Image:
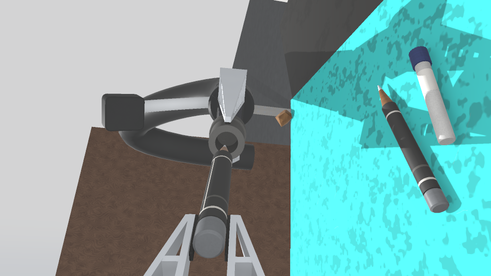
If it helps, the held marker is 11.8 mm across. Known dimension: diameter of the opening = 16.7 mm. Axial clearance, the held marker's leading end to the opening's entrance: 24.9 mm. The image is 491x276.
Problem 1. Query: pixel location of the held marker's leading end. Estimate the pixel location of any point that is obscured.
[224, 145]
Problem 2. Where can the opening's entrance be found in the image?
[226, 142]
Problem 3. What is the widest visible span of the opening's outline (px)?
23
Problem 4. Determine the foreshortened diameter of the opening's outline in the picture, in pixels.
22
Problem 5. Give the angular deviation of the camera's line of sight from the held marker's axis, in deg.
17.0
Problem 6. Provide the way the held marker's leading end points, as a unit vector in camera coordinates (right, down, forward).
[0.00, -0.27, 0.96]
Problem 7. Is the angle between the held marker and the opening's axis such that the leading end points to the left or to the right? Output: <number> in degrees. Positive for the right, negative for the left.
0.6
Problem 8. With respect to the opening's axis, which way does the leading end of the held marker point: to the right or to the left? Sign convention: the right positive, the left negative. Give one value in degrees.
0.6
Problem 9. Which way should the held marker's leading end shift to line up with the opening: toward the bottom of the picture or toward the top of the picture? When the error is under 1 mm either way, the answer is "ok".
Down
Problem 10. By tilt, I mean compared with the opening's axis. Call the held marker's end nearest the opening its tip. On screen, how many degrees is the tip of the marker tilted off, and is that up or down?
2.4°, up
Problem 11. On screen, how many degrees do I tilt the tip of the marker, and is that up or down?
2.4°, down
